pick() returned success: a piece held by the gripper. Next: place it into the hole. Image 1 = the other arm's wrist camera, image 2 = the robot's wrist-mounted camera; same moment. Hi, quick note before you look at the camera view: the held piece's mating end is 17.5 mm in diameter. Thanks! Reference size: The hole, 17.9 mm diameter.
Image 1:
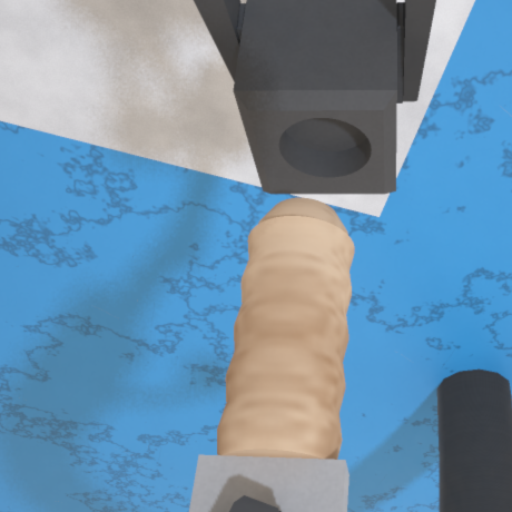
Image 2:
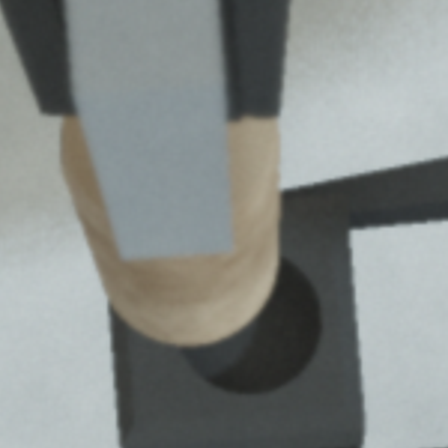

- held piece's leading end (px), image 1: (304, 217)
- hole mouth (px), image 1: (325, 149)
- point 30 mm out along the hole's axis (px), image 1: (317, 287)
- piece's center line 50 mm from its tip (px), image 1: (275, 478)
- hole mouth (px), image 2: (248, 321)
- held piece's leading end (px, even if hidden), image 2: (189, 271)
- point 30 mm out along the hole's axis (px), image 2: (236, 263)
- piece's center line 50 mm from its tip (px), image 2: (166, 122)
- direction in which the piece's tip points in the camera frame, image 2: [-0.04, 0.06, 1.00]
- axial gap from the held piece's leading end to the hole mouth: 11.8 mm
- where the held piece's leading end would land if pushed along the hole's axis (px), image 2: (196, 293)
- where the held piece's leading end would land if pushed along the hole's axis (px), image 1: (308, 168)

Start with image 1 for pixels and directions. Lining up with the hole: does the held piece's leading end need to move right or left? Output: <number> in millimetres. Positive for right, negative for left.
3.0

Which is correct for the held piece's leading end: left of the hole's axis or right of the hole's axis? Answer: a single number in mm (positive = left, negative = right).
3.0

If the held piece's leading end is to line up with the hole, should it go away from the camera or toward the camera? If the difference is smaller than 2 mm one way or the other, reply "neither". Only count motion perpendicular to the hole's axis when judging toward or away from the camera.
toward

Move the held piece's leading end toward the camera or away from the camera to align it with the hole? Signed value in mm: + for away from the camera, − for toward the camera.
-6.6

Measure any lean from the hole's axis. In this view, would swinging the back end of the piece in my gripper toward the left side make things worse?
Yes

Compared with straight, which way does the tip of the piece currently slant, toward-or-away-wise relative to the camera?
Away from the camera
